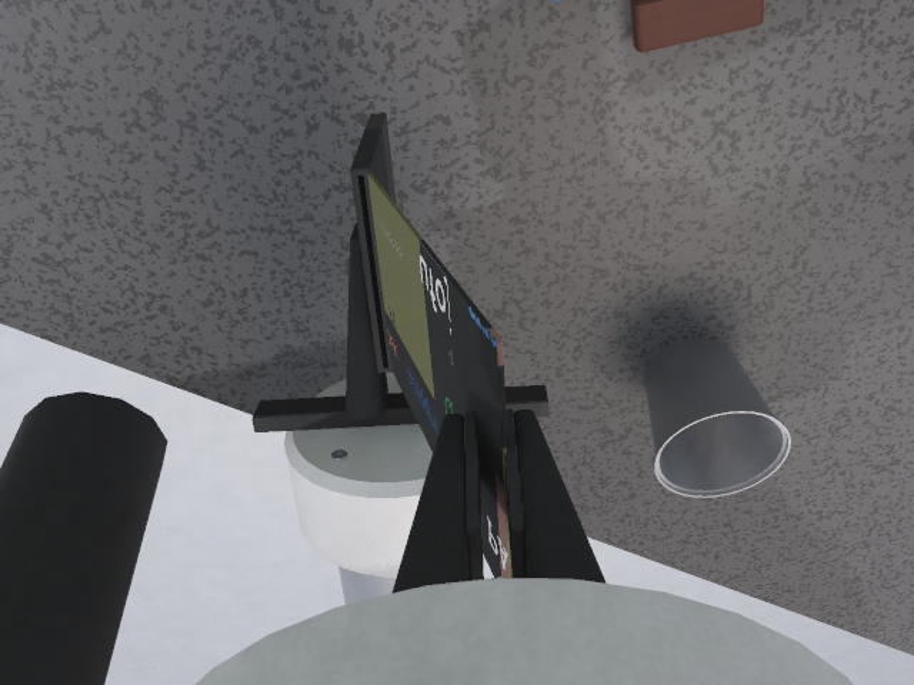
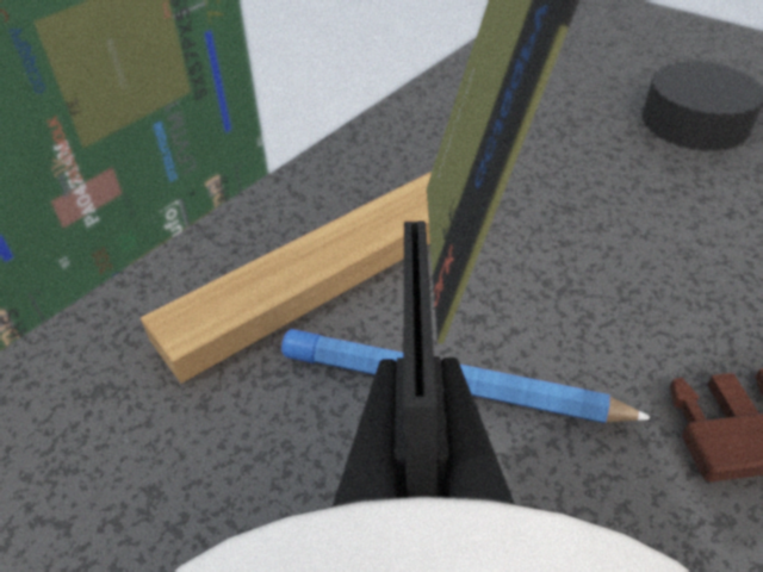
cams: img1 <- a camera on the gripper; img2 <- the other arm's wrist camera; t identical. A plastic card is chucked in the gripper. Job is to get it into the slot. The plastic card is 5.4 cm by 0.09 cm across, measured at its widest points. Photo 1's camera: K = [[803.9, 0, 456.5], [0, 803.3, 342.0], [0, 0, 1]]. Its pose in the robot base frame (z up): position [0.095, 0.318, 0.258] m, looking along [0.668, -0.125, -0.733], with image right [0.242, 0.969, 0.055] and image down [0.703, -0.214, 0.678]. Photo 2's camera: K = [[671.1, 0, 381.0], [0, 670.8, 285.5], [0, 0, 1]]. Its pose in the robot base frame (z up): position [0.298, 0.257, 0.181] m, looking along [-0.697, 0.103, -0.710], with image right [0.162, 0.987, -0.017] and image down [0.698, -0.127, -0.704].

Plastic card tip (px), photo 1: x=382, y=278
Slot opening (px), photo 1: x=374, y=278
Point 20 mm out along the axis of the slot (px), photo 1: x=366, y=315
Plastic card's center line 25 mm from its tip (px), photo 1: x=408, y=322
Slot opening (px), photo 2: x=416, y=293
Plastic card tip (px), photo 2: x=432, y=252
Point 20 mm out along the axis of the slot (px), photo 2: x=413, y=190
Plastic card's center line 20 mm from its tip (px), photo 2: x=469, y=147
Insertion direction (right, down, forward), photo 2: [0.05, 0.84, 0.54]
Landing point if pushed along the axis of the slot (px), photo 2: x=433, y=284
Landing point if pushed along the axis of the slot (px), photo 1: x=384, y=267
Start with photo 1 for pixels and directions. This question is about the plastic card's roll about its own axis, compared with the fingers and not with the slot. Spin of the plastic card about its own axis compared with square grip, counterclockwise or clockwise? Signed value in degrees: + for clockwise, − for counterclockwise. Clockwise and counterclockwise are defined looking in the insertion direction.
0
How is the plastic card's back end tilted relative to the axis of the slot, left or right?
Right
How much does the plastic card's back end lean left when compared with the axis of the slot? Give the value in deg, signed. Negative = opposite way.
-17
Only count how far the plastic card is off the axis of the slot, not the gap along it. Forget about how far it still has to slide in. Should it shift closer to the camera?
No
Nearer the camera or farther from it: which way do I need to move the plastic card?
Farther from it.
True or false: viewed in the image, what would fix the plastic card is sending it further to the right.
False
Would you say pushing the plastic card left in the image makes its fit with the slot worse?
No
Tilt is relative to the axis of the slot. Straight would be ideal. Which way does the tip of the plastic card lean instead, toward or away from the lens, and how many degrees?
Away from the lens, 6°
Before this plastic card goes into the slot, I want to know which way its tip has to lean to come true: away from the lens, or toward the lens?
Toward the lens
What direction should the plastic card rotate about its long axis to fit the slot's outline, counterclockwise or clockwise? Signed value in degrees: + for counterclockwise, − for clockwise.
0
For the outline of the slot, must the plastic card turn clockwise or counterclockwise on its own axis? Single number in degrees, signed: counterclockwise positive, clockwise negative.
0
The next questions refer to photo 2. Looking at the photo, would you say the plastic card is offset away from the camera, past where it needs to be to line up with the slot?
Yes
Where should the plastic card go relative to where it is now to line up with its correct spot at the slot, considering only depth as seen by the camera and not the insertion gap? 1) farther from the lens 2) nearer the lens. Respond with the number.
2
